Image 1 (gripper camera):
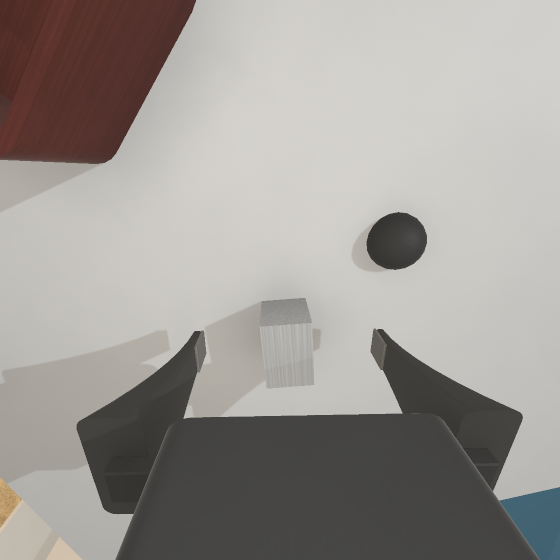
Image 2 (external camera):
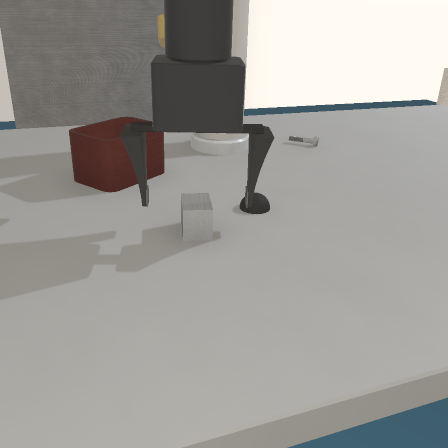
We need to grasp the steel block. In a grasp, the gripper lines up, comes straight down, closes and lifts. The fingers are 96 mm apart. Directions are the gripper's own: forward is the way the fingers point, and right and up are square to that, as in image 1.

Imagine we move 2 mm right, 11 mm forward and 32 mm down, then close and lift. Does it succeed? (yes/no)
yes
